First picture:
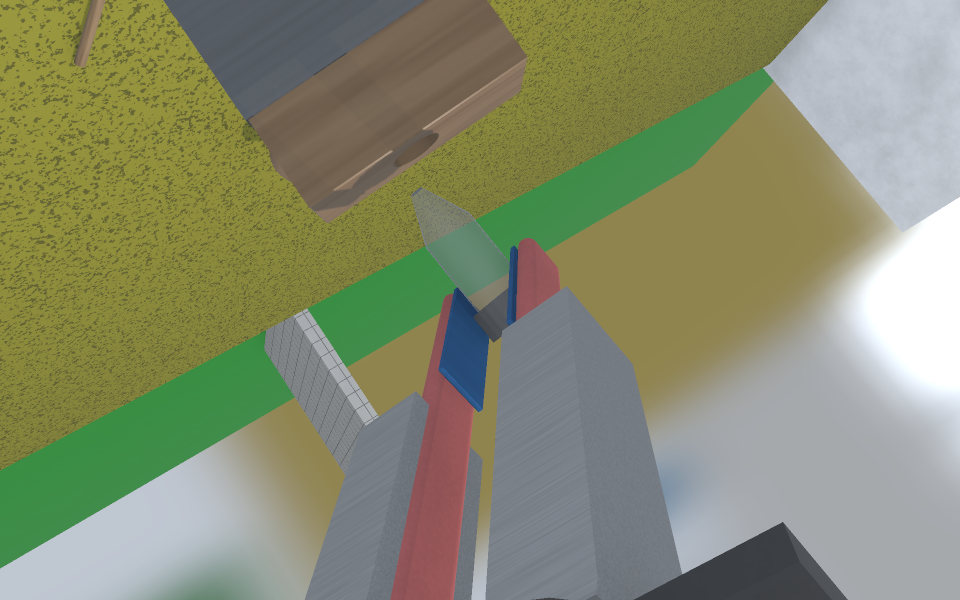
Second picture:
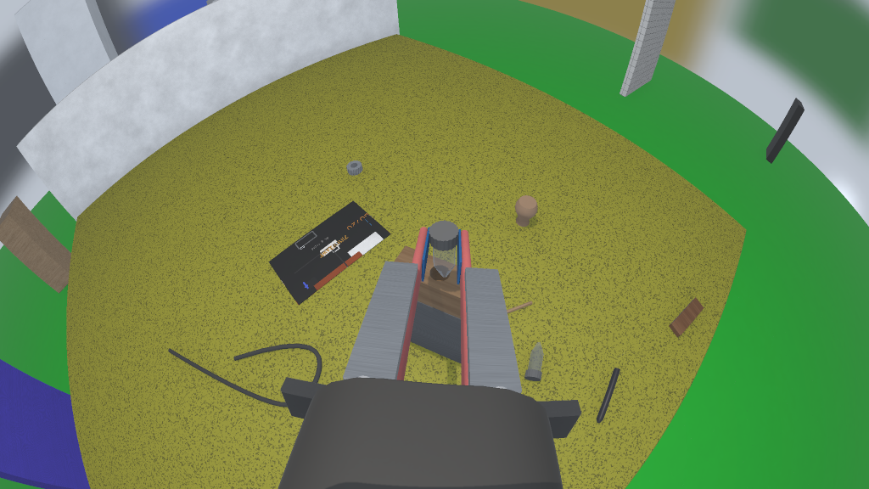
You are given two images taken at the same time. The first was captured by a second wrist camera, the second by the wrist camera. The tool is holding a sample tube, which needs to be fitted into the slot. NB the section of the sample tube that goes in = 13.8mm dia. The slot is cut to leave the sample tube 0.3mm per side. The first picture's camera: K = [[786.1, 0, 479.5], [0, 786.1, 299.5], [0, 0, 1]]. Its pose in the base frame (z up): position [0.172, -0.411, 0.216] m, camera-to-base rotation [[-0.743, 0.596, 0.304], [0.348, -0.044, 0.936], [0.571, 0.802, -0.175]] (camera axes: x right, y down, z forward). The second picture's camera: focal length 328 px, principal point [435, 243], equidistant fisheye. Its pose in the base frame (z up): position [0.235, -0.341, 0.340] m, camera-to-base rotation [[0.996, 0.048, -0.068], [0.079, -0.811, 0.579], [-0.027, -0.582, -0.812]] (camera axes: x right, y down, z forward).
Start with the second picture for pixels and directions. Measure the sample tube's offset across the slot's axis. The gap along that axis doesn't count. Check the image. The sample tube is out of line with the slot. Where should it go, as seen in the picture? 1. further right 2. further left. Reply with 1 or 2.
2
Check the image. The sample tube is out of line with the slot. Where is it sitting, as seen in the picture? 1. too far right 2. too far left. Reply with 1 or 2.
1
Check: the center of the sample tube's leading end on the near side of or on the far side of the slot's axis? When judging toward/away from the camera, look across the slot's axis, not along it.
Near side
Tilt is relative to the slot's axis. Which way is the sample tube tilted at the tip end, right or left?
Right
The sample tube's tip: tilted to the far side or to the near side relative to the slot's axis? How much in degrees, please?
1° to the near side
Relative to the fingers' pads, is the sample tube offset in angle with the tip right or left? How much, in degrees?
4° right
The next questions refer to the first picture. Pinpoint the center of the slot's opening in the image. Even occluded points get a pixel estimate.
[416, 150]
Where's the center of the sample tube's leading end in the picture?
[416, 191]
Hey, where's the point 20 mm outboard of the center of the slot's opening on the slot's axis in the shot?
[460, 213]
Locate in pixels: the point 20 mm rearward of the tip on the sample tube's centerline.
[467, 254]
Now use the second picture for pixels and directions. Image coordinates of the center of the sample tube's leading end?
[444, 275]
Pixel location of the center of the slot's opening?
[439, 273]
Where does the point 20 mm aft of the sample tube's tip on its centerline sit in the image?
[444, 255]
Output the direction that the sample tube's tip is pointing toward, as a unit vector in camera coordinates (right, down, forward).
[0.03, 0.69, 0.72]
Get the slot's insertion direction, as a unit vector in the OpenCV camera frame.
[-0.03, 0.68, 0.73]
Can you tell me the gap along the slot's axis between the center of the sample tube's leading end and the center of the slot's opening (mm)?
10.6
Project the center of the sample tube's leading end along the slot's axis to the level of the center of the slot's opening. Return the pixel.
[443, 284]
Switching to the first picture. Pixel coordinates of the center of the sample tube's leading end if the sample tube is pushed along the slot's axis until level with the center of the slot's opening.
[392, 157]
